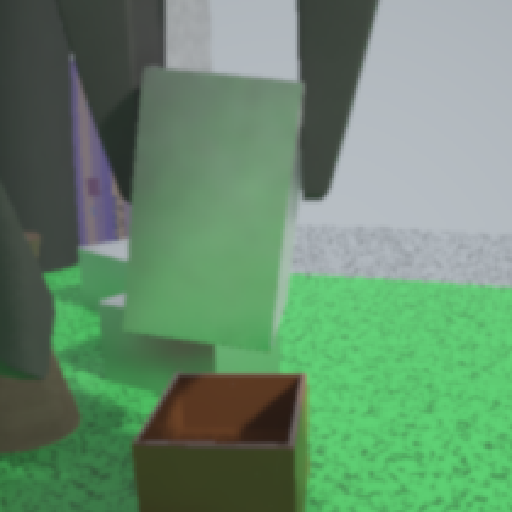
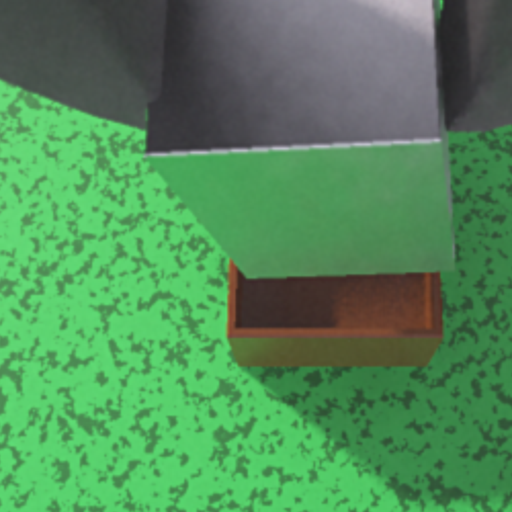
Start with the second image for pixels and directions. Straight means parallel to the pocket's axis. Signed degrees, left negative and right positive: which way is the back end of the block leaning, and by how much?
-8°

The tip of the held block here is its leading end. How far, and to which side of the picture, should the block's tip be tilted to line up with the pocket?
8° to the left

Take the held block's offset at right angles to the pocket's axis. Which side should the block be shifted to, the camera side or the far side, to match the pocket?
The camera side, 2 mm.

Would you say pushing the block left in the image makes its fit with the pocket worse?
No

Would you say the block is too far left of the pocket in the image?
No

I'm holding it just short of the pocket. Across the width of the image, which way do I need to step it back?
To the left.
